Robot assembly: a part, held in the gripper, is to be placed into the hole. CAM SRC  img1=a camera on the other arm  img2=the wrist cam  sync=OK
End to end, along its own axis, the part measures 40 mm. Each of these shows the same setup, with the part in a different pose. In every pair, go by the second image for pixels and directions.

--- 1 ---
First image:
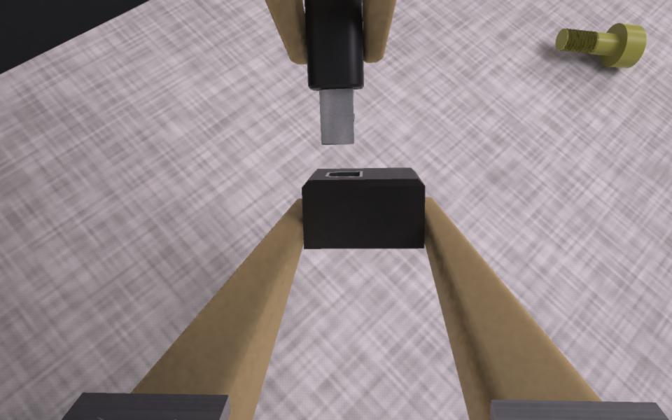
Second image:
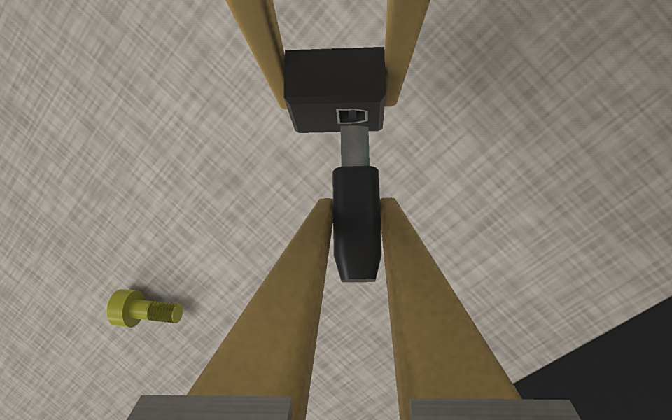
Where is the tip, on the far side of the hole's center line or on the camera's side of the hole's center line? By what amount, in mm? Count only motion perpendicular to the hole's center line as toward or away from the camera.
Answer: 8 mm to the camera's side

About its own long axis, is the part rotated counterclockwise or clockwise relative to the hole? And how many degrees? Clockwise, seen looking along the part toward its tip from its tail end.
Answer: 0 degrees
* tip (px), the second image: [354, 130]
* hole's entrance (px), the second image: [352, 116]
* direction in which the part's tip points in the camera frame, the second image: [-0.01, -0.97, 0.23]

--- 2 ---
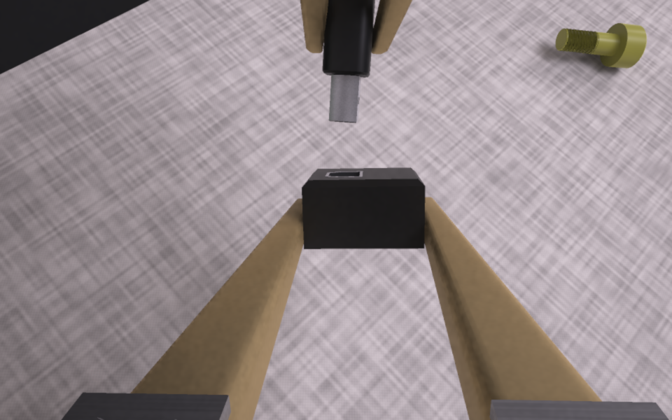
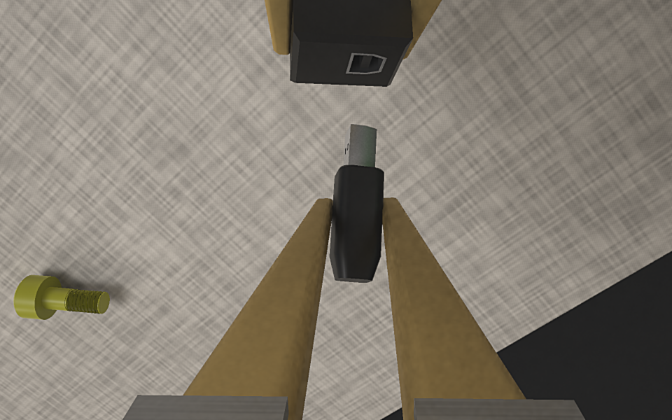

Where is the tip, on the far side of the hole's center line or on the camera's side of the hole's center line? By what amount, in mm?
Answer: 13 mm to the far side

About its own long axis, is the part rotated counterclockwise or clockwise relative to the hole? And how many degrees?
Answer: 2 degrees clockwise
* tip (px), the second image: [361, 130]
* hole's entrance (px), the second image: [366, 64]
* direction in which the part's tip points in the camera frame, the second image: [0.06, -0.97, 0.23]
